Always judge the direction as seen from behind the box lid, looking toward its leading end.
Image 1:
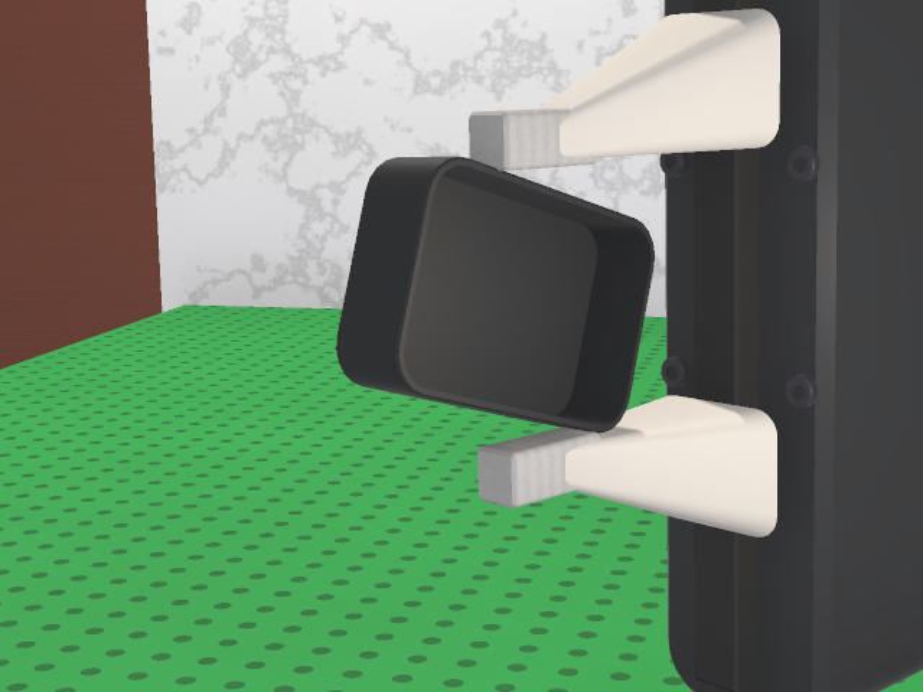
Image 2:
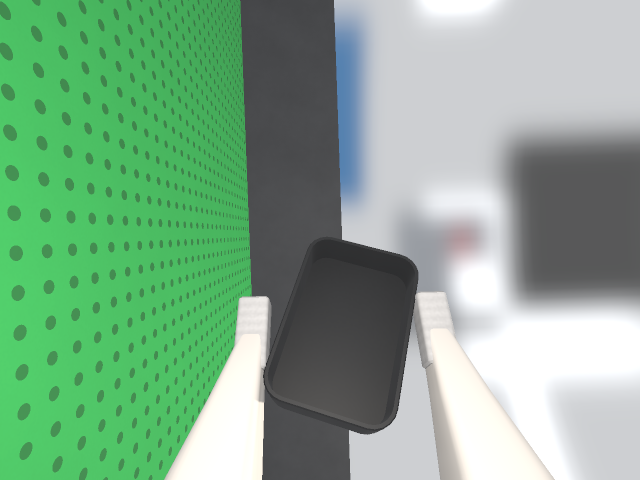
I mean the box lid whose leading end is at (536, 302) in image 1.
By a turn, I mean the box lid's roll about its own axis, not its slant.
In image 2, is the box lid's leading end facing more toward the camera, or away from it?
Toward

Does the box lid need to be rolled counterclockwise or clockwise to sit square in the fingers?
Clockwise
